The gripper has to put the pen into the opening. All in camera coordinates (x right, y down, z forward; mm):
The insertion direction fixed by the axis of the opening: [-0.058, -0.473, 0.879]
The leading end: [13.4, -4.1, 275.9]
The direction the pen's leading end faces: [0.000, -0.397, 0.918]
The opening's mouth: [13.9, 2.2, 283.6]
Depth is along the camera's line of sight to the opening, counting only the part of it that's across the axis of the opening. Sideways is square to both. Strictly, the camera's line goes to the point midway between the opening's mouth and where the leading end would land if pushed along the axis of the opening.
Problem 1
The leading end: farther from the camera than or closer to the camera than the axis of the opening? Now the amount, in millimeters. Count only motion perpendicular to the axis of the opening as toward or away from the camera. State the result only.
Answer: Closer, 9.2 mm
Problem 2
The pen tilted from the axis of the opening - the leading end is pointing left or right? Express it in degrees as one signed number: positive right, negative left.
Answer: 2
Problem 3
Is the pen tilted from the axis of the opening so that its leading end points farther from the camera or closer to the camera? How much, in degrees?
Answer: Farther, 5°
